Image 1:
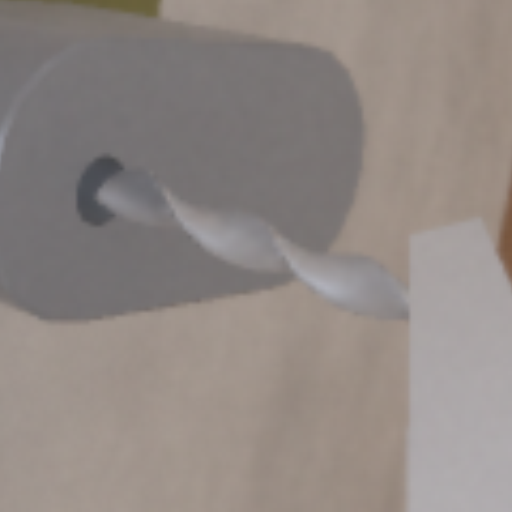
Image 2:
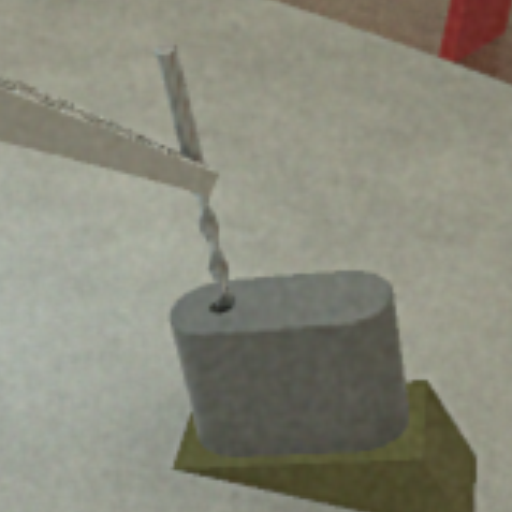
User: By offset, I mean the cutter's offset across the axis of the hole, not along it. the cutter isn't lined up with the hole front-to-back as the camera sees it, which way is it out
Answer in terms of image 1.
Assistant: back, away from the camera

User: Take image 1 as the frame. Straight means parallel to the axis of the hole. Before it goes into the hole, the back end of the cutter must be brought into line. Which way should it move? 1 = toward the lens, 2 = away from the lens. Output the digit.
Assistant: 1

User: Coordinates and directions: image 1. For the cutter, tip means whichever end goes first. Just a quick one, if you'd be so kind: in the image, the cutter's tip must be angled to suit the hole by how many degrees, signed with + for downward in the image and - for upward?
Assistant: +5°

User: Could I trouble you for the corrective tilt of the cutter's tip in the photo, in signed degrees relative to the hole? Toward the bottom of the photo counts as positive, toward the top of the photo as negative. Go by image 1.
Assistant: +5°
